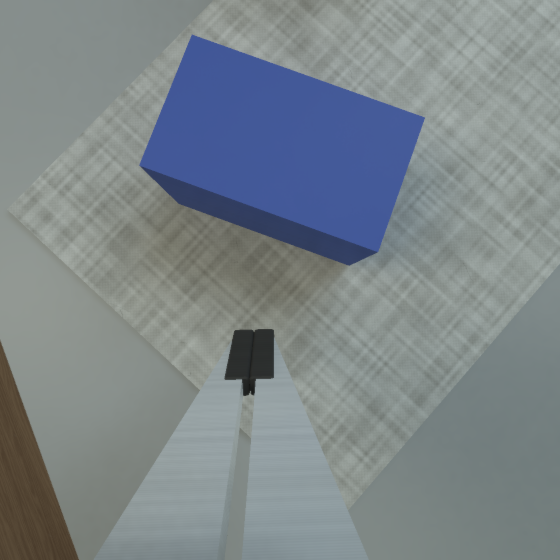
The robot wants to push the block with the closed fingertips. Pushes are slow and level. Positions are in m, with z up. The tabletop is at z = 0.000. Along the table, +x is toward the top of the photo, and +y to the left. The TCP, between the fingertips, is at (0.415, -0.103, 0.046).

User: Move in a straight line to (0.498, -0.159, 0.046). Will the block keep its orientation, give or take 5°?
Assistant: No.
